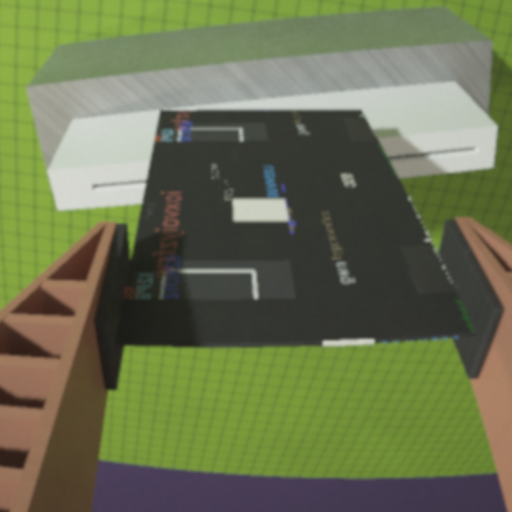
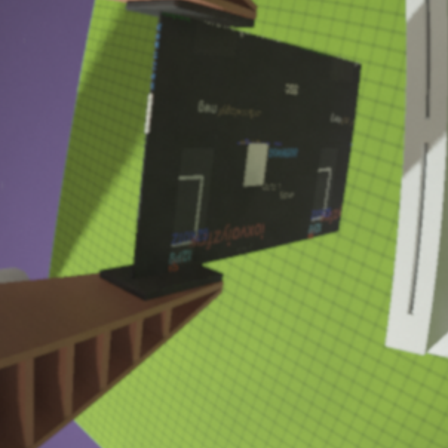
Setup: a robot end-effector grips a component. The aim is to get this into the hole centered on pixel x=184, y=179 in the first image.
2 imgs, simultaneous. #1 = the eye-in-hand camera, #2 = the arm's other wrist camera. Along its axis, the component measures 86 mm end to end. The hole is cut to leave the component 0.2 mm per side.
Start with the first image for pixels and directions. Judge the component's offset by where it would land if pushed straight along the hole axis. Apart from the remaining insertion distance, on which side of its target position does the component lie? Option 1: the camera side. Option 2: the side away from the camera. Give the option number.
1

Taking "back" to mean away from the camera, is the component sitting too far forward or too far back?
too far forward

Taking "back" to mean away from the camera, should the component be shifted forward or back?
back

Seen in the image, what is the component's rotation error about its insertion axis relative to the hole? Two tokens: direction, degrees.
clockwise 6

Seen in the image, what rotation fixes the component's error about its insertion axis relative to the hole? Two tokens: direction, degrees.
anticlockwise 6

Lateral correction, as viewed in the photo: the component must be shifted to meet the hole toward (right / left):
Left
